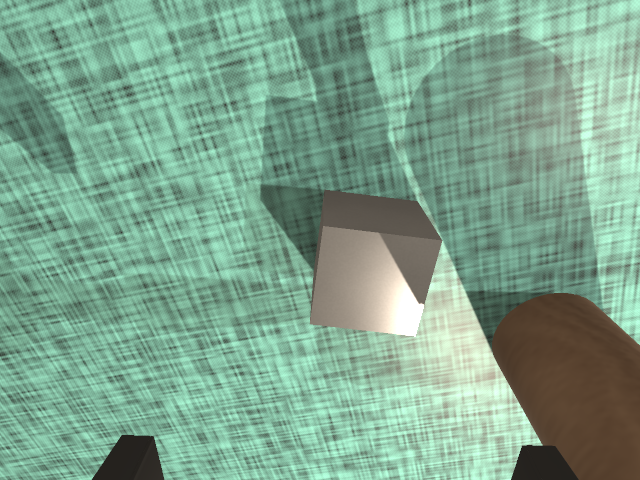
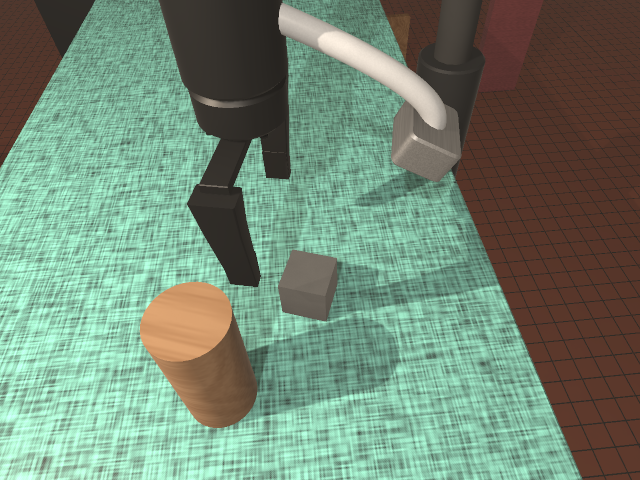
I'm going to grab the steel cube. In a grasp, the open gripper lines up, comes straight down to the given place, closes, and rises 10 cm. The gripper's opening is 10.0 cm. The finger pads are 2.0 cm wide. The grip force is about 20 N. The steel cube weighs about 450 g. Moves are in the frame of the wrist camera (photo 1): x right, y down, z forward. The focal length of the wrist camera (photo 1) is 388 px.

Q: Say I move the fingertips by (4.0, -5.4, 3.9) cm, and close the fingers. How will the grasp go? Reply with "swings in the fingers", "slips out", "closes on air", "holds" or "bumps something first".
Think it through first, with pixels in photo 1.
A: Open fingertips: (306, 261) and (568, 265)
Their height above the table: 2.1 cm
Way in: clear.
The fingers overlap it by 1.8 cm from their tips.
Width at the pads: 3.8 cm
Once gripped, the pads press on it head-on.
Weight: about 450 g
Center of mass: (367, 258), 0.1 cm horizontally from the middle of where it's gripped
The pads can hold that.
Answer: holds

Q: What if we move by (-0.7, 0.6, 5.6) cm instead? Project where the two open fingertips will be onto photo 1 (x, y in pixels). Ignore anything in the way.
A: (197, 401) and (431, 406)

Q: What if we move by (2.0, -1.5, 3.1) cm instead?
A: (248, 369) and (524, 375)
